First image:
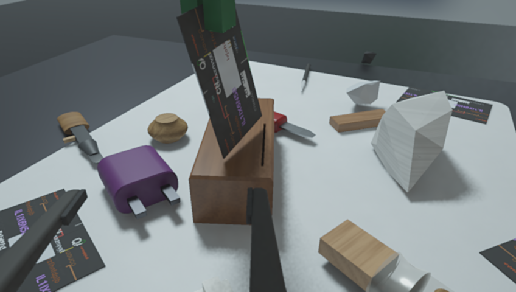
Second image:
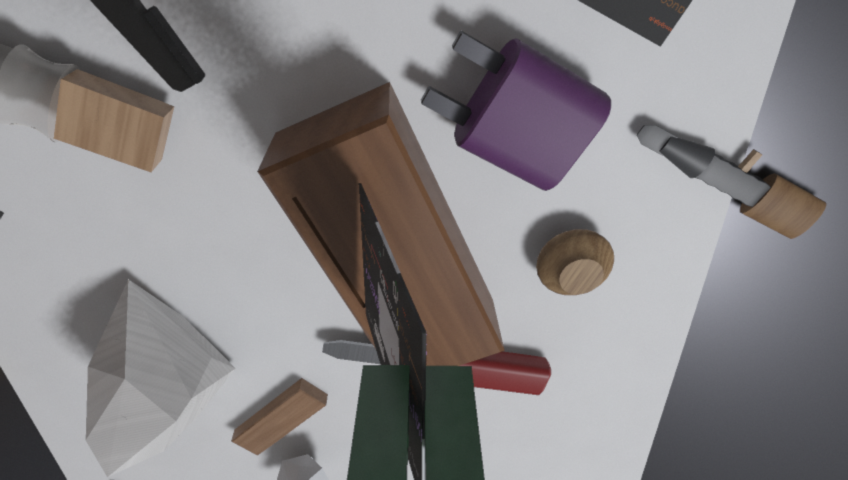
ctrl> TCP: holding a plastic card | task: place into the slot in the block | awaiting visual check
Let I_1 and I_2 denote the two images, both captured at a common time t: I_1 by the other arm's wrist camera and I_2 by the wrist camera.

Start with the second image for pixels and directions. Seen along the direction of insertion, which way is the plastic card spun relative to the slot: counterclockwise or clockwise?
It's spun clockwise.

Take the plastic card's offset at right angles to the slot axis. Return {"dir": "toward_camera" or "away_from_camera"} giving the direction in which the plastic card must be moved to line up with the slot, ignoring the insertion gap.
{"dir": "away_from_camera"}

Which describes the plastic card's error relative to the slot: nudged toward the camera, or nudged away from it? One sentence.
It's nudged toward the camera.

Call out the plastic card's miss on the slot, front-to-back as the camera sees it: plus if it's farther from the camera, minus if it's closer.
-6.5 mm

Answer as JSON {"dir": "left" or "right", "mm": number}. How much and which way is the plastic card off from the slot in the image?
{"dir": "right", "mm": 11.3}

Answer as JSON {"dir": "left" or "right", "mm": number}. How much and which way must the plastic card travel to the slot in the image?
{"dir": "left", "mm": 11.3}

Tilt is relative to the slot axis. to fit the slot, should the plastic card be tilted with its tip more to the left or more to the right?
right

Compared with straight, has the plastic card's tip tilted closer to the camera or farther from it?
Farther from the camera.
